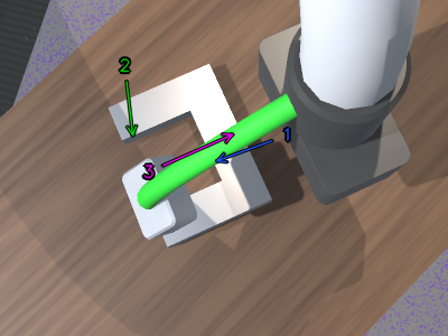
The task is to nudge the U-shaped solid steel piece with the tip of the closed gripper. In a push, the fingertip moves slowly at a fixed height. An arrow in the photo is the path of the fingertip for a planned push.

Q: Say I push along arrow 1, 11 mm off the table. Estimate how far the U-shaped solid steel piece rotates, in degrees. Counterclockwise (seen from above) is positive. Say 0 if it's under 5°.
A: -11
